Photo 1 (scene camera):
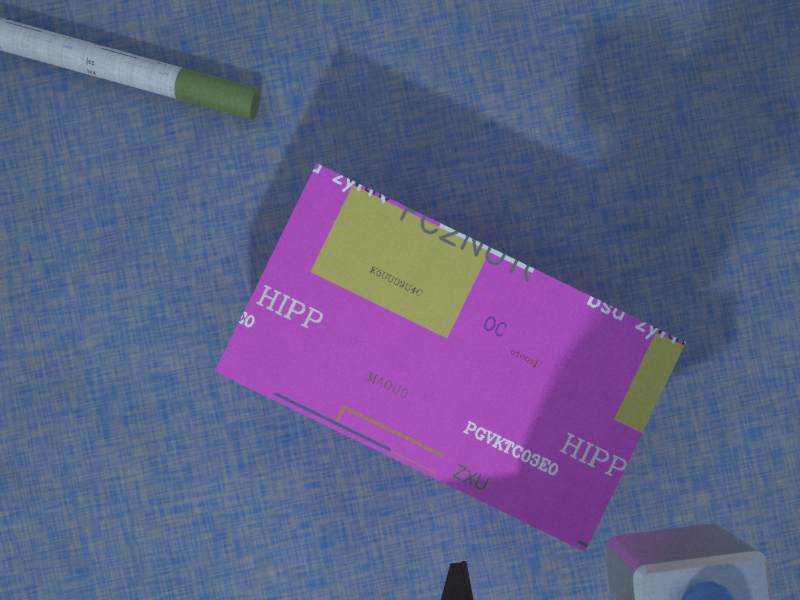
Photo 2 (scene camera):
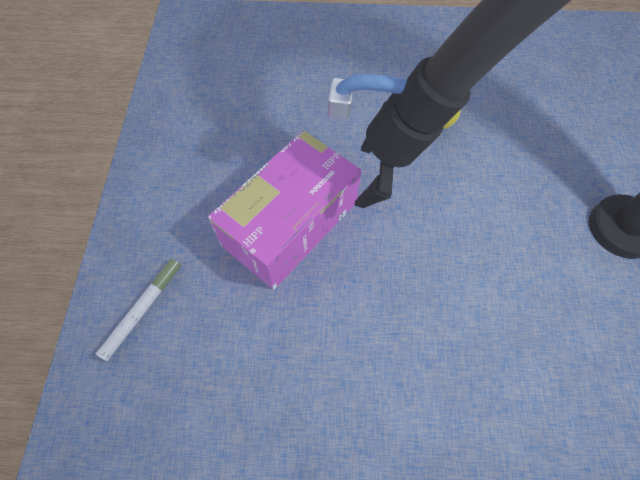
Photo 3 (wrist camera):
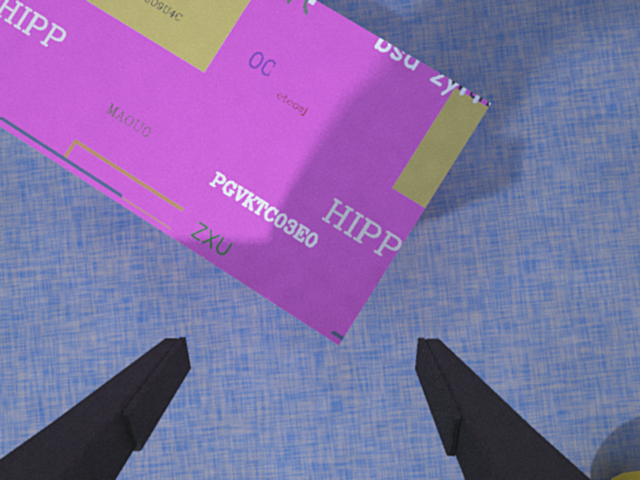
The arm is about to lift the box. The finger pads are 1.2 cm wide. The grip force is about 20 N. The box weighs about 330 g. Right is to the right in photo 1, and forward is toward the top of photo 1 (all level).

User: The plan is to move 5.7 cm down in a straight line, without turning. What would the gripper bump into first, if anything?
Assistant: Nothing
